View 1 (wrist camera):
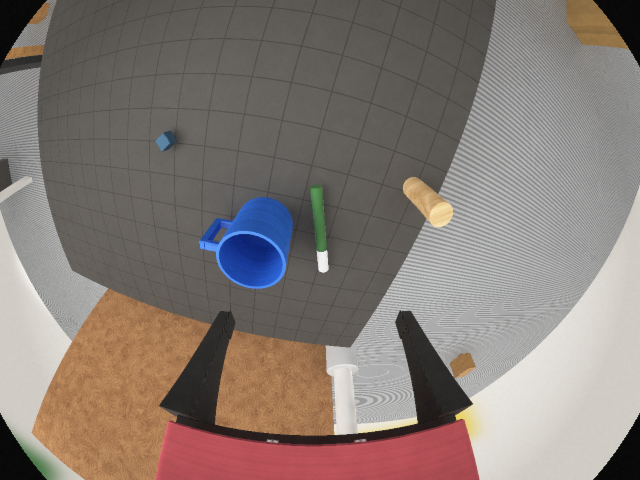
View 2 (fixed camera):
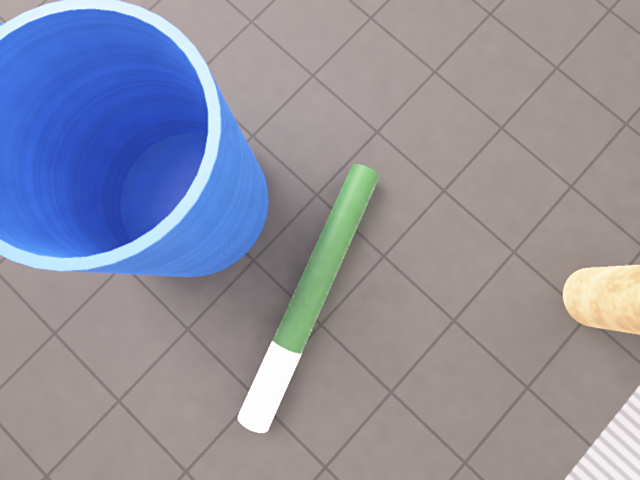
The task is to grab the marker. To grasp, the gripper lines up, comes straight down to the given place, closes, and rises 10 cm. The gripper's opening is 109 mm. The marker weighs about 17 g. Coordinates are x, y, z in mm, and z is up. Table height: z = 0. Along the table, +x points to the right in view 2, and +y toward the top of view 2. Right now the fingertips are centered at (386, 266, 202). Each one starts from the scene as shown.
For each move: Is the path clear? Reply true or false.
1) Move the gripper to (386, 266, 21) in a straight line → false
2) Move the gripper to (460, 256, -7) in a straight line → false
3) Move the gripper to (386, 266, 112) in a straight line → true
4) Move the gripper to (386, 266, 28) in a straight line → false
